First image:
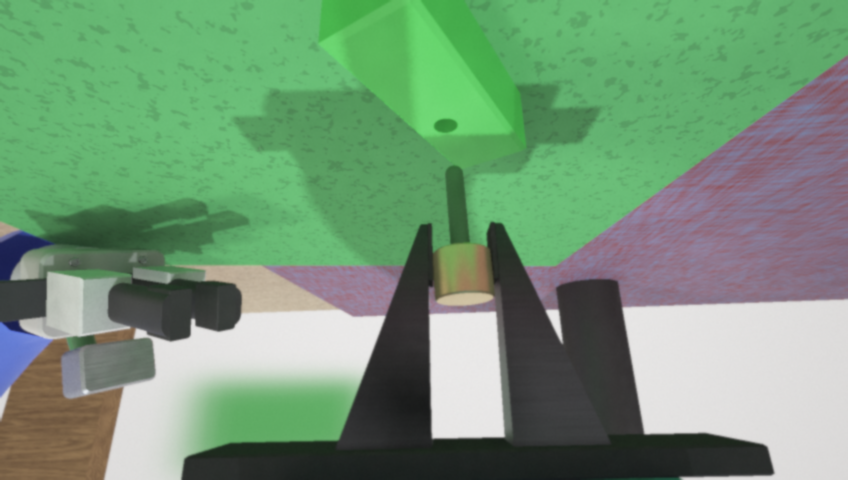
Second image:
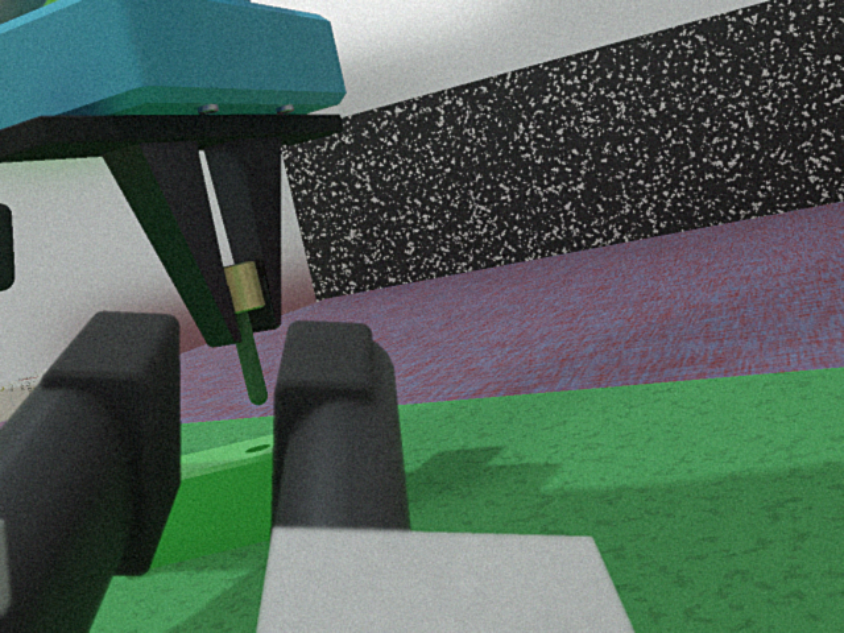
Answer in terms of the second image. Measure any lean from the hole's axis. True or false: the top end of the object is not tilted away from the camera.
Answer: False
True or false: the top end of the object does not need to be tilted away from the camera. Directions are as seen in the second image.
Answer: True
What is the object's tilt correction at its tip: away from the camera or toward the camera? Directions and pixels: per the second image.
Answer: The tip needs 2.5° away from the camera.
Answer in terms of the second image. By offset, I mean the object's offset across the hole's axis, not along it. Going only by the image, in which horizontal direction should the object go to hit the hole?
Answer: Leftward
